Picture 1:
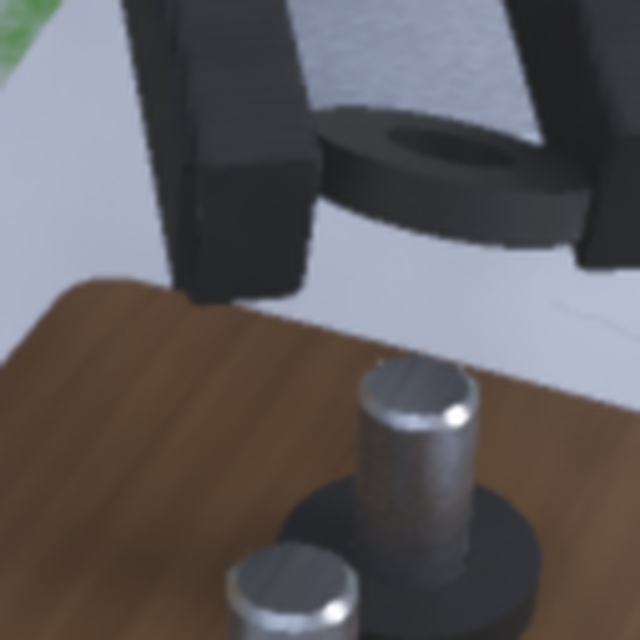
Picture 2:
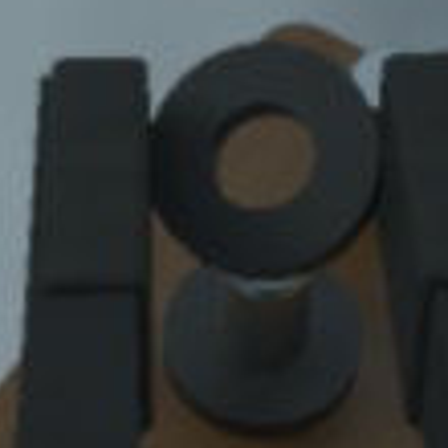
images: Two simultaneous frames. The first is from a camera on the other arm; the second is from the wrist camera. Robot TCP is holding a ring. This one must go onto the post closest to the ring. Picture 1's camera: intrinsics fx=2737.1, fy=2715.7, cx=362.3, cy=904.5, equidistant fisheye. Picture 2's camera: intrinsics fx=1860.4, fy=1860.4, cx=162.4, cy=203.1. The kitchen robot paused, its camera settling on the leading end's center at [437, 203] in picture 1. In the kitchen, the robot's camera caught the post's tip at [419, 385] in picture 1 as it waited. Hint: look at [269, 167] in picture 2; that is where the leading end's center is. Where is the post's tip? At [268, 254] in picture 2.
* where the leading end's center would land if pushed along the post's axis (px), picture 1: [426, 382]

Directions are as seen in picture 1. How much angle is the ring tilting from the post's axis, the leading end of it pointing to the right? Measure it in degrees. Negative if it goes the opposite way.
-9

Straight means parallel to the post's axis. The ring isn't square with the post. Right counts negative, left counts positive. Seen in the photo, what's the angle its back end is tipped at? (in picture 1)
-9°
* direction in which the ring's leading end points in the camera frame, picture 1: [-0.21, 0.86, 0.47]

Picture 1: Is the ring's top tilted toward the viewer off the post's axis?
no

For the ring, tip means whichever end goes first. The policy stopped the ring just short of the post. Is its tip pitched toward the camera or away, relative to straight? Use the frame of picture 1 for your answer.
Its tip is pitched toward the camera.
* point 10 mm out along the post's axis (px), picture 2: [272, 206]
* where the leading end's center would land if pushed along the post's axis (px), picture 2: [262, 257]
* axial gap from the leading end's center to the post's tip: 18.0 mm
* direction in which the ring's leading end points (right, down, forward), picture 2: [0.24, 0.24, 0.94]
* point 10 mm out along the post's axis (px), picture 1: [425, 288]
